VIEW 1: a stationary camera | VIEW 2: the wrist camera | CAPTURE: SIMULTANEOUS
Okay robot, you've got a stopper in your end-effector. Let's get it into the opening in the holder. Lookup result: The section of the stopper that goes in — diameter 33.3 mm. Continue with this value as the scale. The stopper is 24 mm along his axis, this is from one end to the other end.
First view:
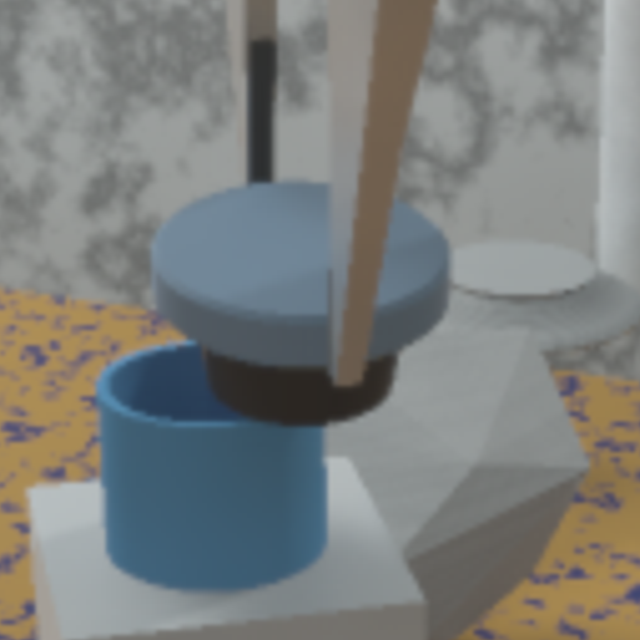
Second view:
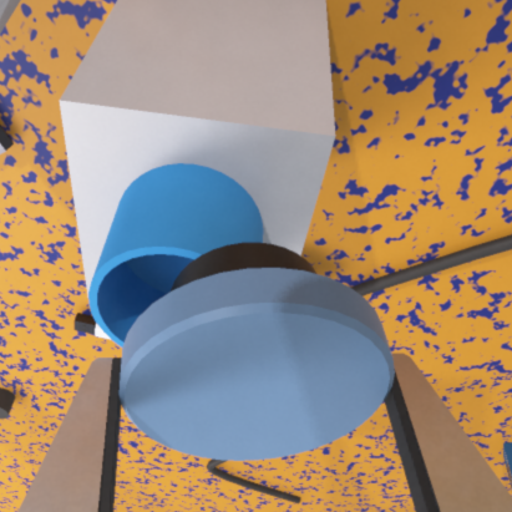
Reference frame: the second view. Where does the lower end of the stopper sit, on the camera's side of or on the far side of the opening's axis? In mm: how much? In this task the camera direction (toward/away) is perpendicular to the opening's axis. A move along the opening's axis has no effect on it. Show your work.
The second view: leading end at [244, 302], opening at [172, 314]
The first view: leading end at [300, 377], opening at [210, 381]
Let g be the gap along the axis, d the offset away from the second view's camera, and s the offset to the right in the second view
s ≈ 14.7 mm
In the second view it looks -5.3 mm out along the axis: 0.74 g + 0.67 d - 0.06 s = -5.3
In the first view it looks 14.4 mm across the axis (right is positive): -0.99 d + 0.12 s = 14.4
Solving: g = 5.6 mm, d = -12.8 mm
Final answer: 12.8 mm to the camera's side

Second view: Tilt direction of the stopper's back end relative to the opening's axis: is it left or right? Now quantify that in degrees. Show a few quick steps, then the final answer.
Leading end at [244, 302]
20 mm back along its center line: [253, 384]
If it were straight, that would be at [236, 383]
The difference has a component of 16.6 px right
At about 5.68 px/mm, that's 16.6 / 5.68 = 2.9 mm
Its back end leans asin(2.9 / 20) = 8° that way, so its leading end points left
Final answer: 8° right
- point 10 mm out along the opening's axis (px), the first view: [208, 324]
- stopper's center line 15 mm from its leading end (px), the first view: [301, 294]
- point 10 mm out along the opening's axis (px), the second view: [165, 348]
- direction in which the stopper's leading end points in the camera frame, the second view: [-0.03, -0.81, 0.59]
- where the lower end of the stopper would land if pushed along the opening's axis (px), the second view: [246, 283]
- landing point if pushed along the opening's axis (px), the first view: [301, 409]

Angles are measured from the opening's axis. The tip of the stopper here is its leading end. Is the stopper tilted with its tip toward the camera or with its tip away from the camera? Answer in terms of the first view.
It's tilted 8° with its tip away from the camera.

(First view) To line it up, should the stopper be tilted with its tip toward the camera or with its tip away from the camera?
Tilt it 8° with its tip toward the camera.
